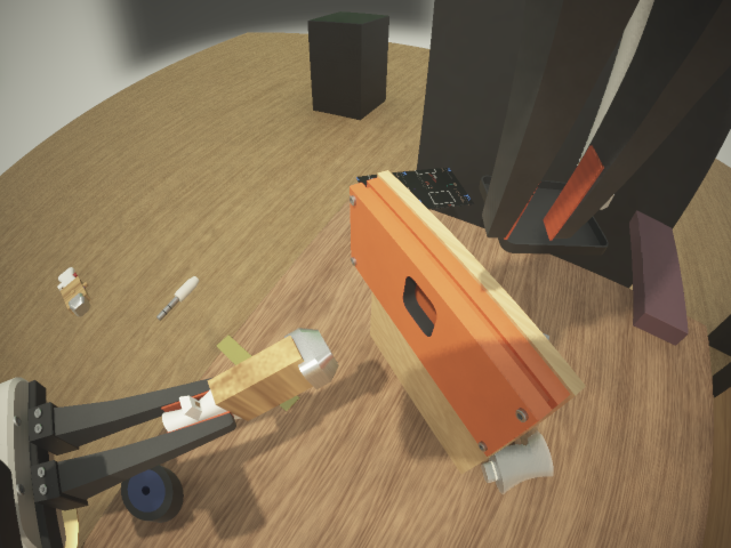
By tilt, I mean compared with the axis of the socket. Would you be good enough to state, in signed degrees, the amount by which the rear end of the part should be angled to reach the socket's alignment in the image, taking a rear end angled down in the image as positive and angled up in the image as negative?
-6°
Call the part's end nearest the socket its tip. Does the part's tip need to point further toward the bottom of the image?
Yes
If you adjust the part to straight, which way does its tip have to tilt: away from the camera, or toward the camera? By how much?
Away from the camera, 10 degrees
